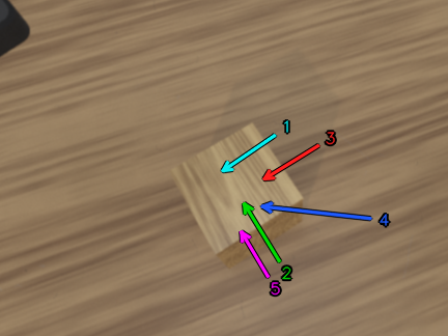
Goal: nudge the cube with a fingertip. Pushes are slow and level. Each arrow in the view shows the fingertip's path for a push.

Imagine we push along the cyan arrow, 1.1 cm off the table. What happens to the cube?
It slides, and turns counterclockwise by about 40° (seen from above).
